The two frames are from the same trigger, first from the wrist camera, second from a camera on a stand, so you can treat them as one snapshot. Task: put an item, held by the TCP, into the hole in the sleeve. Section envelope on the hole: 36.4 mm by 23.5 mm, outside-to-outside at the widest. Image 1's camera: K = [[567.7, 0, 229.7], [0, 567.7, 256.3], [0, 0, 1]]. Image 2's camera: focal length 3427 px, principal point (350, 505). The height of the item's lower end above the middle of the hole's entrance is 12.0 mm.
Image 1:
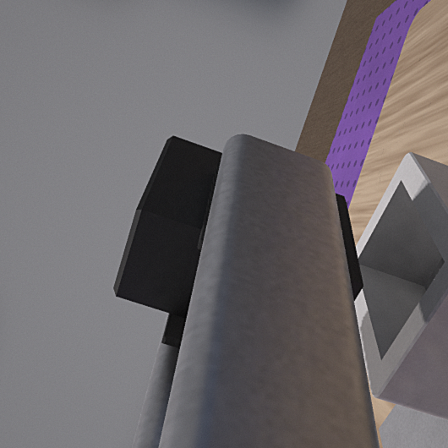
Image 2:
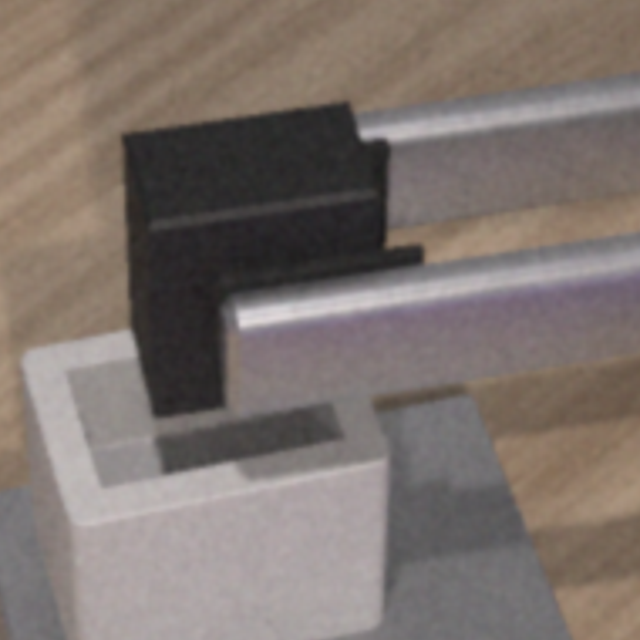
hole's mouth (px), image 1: (392, 262)
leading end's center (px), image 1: (335, 273)
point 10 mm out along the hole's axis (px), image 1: (348, 247)
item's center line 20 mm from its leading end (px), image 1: (241, 241)
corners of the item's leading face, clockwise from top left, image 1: (346, 203), (363, 286), (322, 354), (314, 264)
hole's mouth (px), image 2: (203, 404)
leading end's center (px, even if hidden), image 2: (250, 358)
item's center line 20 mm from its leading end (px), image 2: (250, 262)
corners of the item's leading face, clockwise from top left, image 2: (137, 331), (339, 300), (365, 385), (159, 418)
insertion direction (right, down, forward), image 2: [-0.02, 0.63, 0.77]
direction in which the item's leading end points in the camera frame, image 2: [-0.02, 0.63, 0.77]
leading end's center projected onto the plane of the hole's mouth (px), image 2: (250, 412)
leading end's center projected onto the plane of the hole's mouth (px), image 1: (390, 291)

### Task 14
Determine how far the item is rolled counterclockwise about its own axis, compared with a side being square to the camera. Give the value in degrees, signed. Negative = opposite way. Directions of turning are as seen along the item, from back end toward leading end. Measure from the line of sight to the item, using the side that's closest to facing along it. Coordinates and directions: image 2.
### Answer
11.6

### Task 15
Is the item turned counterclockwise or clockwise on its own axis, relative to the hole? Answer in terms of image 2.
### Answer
clockwise

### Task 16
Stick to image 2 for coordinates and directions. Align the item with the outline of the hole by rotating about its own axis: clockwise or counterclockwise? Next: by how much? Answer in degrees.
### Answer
3.3° counterclockwise

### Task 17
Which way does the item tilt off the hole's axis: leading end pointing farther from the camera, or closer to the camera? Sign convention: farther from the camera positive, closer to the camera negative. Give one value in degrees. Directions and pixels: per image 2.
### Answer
0.0

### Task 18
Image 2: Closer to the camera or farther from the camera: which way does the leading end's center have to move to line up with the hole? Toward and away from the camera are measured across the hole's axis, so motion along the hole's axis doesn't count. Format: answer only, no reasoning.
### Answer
farther

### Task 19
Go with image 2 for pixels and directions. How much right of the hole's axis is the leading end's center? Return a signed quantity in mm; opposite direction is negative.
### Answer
7

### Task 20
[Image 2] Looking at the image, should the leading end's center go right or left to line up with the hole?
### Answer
left

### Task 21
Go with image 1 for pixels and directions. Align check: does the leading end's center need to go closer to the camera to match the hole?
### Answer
no
